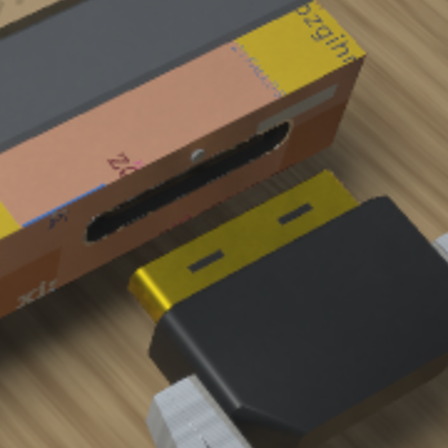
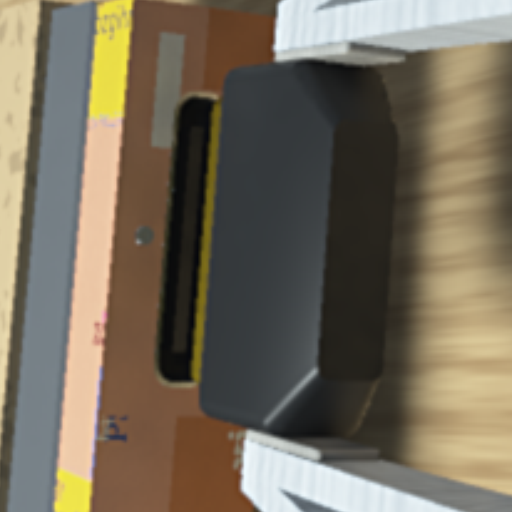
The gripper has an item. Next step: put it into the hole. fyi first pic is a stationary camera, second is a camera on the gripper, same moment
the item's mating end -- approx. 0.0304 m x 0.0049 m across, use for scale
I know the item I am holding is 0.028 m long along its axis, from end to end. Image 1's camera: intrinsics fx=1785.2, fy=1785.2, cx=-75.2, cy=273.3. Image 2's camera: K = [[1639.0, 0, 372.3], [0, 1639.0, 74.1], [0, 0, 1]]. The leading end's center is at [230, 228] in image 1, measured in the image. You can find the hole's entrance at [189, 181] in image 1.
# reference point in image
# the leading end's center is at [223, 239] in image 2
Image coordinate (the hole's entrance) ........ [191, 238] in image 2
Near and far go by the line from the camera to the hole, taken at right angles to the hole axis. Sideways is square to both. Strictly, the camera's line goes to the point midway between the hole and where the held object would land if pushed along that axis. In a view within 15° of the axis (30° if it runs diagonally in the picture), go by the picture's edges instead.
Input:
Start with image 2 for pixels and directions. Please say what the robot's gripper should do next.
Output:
It's lined up and straight, so slide it straight in.
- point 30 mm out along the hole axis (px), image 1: [342, 363]
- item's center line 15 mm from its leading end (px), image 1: [306, 319]
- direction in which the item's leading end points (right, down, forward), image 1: [-0.53, -0.73, 0.43]
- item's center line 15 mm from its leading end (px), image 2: [291, 245]
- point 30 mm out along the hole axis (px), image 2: [325, 249]
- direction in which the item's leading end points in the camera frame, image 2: [-0.51, 0.05, 0.86]
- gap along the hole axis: 8.2 mm
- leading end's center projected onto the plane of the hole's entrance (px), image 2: [191, 237]
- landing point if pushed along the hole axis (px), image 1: [190, 180]
